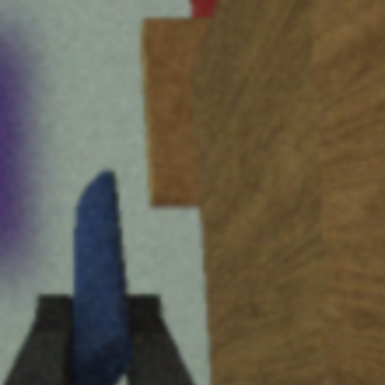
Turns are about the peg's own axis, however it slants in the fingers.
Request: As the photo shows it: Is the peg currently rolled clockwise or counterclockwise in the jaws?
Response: Clockwise

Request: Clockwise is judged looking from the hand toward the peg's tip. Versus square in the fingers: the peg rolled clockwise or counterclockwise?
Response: Clockwise
